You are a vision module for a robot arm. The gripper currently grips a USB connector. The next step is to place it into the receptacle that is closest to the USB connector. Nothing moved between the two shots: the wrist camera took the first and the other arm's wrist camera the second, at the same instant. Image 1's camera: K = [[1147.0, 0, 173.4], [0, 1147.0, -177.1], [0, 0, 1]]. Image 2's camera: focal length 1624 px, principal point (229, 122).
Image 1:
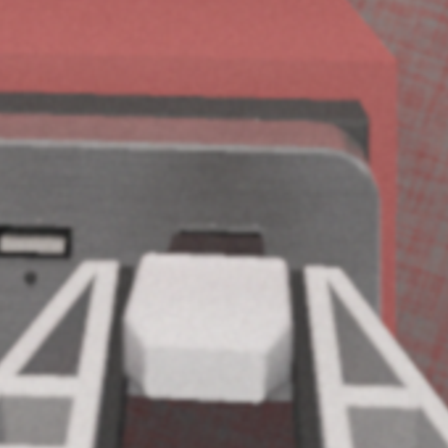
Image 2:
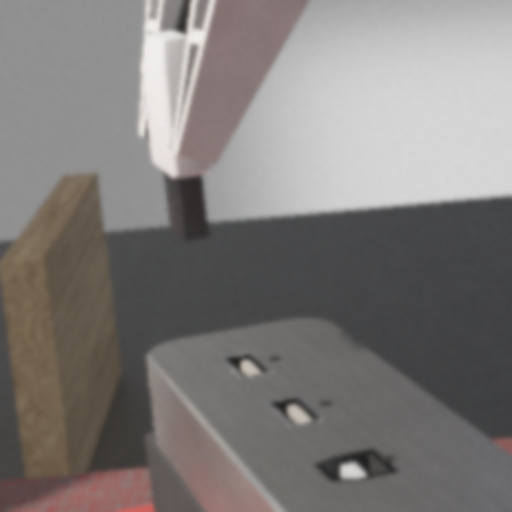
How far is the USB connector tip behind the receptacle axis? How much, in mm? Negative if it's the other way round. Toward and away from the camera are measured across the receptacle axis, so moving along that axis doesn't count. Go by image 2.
-2.1

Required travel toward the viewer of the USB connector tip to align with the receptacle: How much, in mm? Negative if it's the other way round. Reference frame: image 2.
-2.1

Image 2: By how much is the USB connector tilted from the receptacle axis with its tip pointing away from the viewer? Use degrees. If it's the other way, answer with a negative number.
1

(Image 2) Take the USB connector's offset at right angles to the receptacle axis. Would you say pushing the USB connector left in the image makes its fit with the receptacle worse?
Yes

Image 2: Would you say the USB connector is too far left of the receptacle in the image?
Yes

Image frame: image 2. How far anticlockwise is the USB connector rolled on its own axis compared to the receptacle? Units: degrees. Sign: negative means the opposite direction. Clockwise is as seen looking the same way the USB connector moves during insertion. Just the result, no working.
0

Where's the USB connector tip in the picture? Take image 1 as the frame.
(217, 252)

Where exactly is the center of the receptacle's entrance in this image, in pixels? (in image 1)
(219, 247)

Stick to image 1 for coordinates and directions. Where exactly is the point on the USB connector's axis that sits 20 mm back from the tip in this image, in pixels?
(211, 311)

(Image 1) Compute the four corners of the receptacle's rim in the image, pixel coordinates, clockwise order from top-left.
(178, 229), (262, 232), (261, 266), (177, 263)

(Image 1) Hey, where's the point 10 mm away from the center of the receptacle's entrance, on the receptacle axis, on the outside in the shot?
(219, 271)

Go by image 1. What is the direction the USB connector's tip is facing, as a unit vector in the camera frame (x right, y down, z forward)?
[0.07, 0.05, 1.00]

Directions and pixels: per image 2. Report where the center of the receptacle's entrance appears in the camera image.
(246, 364)

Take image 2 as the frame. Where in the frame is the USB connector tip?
(189, 233)

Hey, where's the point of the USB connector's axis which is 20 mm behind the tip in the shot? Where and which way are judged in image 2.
(176, 123)

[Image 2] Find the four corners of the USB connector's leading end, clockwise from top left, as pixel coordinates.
(169, 228), (193, 224), (210, 238), (185, 242)

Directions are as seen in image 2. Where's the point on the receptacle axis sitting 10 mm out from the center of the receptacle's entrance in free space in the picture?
(241, 312)

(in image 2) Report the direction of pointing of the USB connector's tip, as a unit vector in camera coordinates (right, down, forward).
[0.11, 0.98, 0.18]

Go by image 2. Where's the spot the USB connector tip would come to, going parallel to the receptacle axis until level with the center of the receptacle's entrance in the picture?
(204, 372)

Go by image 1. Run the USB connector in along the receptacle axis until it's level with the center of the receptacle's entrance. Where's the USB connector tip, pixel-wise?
(219, 193)
